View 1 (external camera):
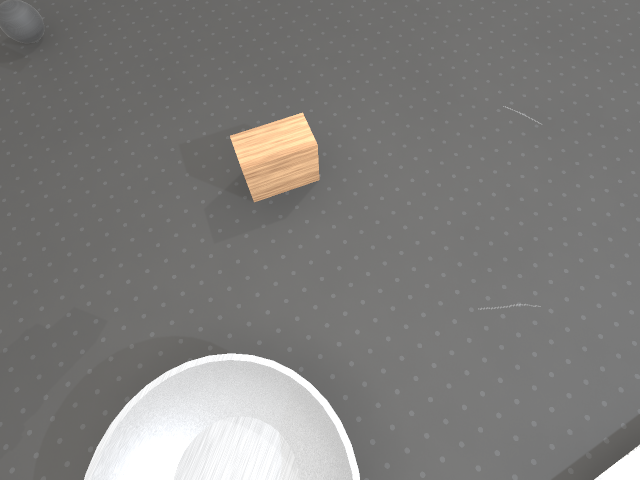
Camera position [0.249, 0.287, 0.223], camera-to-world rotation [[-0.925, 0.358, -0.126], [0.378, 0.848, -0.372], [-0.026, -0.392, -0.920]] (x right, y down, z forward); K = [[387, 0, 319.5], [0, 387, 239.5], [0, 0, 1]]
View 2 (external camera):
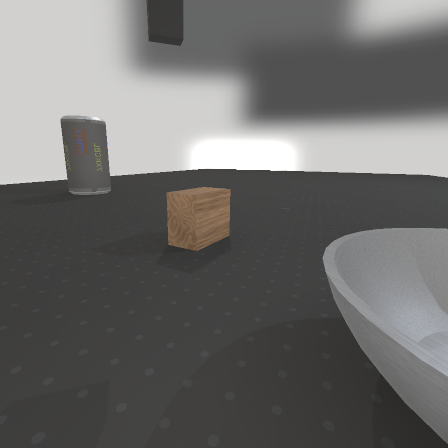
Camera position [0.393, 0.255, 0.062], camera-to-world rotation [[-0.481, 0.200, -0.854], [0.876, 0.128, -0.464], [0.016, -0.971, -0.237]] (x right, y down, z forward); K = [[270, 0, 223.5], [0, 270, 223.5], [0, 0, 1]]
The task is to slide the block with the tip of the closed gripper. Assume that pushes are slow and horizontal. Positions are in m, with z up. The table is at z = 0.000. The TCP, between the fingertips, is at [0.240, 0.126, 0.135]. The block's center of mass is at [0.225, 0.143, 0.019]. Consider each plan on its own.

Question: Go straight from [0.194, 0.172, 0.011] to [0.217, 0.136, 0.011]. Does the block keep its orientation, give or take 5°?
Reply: No

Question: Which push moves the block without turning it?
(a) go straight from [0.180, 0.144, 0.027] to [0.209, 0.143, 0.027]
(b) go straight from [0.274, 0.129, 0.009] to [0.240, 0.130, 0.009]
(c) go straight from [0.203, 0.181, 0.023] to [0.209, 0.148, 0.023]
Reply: (a)

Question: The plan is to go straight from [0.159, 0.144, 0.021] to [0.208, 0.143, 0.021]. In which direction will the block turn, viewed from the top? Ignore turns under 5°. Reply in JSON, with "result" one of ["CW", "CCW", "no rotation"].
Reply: {"result": "no rotation"}

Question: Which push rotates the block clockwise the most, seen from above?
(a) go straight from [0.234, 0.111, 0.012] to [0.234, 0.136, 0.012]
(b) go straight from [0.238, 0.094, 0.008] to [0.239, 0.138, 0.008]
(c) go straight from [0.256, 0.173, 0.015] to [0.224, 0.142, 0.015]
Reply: (c)
